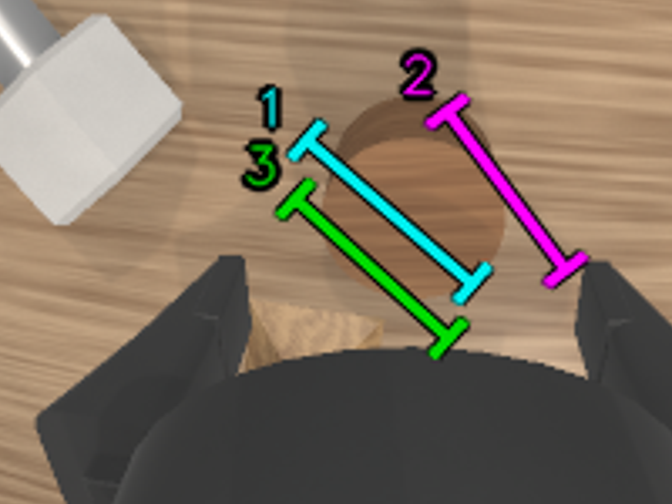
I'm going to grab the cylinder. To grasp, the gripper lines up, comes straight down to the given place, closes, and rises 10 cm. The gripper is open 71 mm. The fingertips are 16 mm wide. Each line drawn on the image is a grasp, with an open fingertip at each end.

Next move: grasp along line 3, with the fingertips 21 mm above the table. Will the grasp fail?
Yes.
